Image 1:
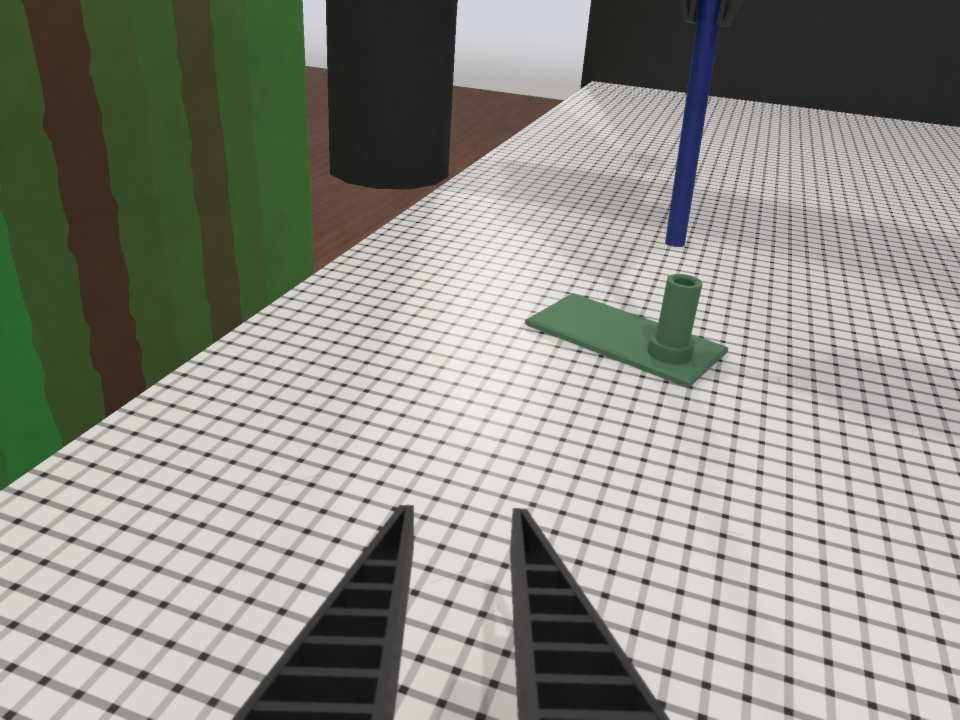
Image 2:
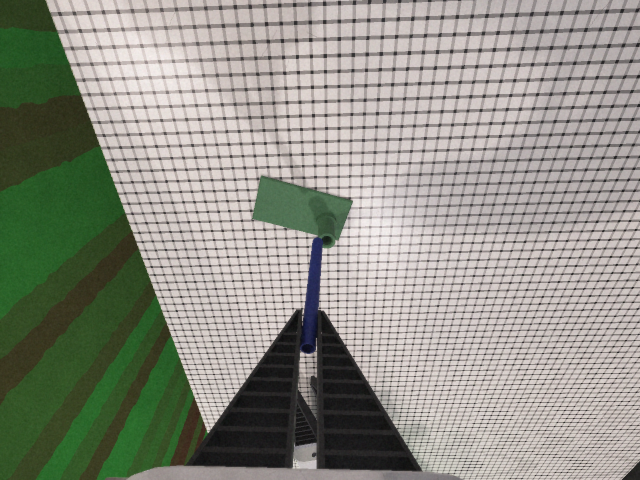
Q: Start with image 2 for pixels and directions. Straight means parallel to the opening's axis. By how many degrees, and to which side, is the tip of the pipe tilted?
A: 2° to the right
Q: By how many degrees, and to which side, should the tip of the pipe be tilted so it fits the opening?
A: 2° to the left
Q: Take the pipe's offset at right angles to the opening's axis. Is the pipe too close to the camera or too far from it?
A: Too close
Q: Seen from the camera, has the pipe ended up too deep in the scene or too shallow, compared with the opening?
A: Too shallow
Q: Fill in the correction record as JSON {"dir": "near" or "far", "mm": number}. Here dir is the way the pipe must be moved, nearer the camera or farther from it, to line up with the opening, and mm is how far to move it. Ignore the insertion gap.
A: {"dir": "far", "mm": 5.8}
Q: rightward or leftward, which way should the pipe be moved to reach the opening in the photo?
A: rightward
